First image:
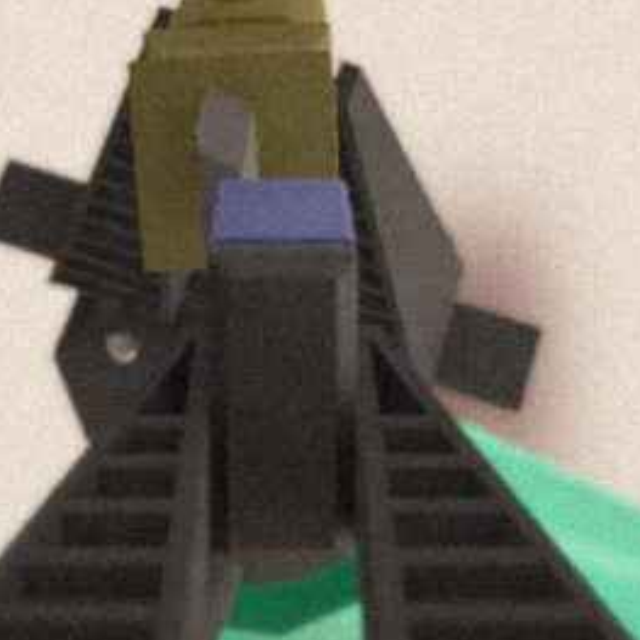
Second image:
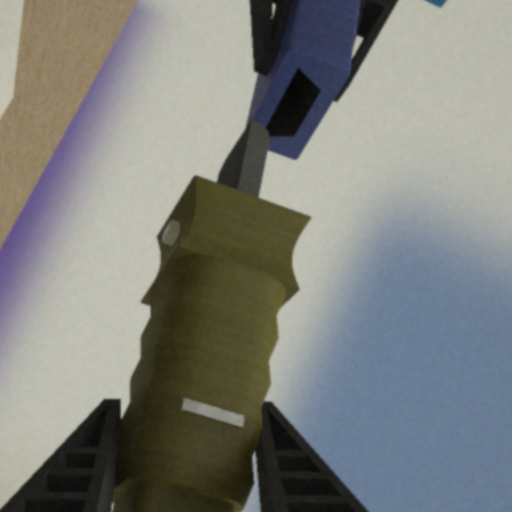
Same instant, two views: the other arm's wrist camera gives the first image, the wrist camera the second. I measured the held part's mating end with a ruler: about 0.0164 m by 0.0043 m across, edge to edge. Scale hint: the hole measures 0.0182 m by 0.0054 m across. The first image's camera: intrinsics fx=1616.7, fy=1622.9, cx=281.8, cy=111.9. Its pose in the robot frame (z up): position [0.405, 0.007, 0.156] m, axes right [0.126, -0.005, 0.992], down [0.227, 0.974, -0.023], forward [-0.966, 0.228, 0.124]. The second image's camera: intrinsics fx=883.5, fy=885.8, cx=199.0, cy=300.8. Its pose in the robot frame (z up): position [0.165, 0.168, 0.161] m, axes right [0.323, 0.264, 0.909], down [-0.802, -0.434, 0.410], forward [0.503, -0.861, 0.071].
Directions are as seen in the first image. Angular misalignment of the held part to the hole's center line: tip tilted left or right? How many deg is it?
Left, 1 degree

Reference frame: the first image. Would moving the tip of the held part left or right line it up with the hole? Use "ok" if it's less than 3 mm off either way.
Right

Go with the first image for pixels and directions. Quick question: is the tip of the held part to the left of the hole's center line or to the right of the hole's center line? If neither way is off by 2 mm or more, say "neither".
Left

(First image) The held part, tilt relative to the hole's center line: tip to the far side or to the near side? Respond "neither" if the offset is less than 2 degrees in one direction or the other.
Far side

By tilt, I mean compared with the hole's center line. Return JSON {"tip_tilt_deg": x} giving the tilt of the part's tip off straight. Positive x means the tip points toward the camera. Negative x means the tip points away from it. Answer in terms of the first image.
{"tip_tilt_deg": -5}

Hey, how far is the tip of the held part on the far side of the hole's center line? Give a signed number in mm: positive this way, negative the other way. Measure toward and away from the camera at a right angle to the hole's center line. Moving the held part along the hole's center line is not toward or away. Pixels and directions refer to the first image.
-6.4

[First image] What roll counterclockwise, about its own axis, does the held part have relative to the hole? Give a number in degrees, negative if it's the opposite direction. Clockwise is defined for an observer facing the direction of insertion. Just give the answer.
-3
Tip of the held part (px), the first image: [224, 224]
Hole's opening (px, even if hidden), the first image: [282, 313]
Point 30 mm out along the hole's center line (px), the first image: [282, 224]
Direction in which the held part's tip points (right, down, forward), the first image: [-0.03, 0.27, -0.96]
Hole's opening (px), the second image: [292, 108]
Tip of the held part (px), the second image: [248, 142]
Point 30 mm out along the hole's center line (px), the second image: [266, 247]
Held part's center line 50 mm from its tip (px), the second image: [192, 407]
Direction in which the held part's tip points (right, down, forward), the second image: [0.19, -0.87, 0.45]
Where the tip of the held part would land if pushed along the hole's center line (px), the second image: [252, 123]
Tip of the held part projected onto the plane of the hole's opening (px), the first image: [222, 237]
